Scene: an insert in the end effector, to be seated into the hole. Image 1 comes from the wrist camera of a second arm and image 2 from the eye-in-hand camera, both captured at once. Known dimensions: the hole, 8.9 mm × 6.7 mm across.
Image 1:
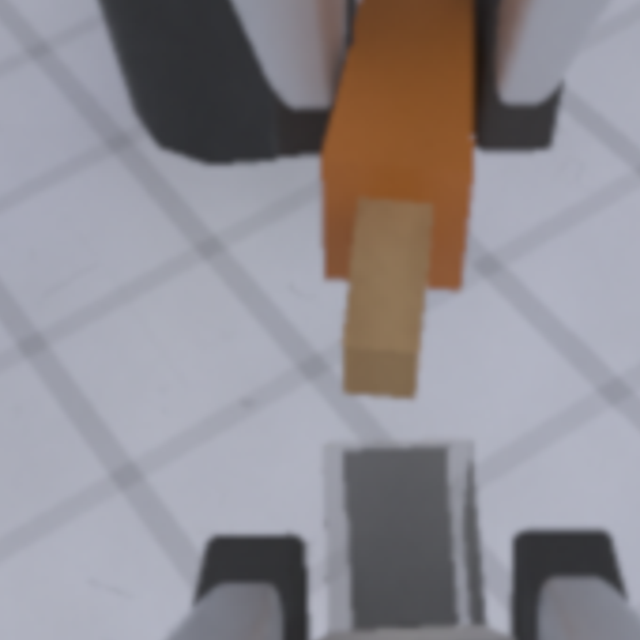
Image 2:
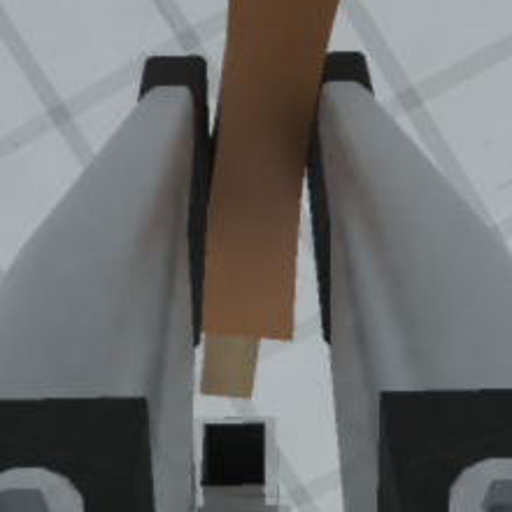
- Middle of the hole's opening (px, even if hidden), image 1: (394, 479)
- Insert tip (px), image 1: (379, 374)
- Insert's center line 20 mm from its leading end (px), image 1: (403, 146)
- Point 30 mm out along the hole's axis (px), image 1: (375, 136)
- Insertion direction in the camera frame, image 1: [0.06, 0.86, -0.51]
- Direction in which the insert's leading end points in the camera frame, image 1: [-0.08, 0.88, -0.46]
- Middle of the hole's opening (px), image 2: (233, 453)
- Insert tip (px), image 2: (226, 371)
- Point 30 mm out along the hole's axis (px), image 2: (225, 219)
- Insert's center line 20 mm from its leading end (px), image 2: (246, 221)
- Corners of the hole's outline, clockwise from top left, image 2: (205, 424), (263, 423), (264, 483), (202, 484)
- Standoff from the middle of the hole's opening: 10 mm
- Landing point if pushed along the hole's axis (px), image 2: (228, 441)
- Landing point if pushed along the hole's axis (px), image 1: (385, 491)
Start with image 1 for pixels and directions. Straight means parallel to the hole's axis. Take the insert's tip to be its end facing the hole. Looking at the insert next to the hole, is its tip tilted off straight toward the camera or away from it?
Its tip is tilted off away from the camera.
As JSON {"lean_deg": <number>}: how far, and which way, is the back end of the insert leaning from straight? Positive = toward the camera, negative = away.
{"lean_deg": 3}
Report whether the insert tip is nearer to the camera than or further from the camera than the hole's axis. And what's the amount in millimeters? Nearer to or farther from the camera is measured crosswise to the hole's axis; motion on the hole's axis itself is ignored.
2 mm further
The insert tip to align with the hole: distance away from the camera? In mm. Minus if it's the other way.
-2
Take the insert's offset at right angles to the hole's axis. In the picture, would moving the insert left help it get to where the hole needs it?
No
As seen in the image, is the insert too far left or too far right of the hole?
Too far left
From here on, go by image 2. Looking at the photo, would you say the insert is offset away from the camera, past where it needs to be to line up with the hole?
Yes
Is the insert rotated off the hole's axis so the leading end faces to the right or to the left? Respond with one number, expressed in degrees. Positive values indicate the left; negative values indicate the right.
8
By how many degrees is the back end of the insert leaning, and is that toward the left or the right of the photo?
8°, toward the right.
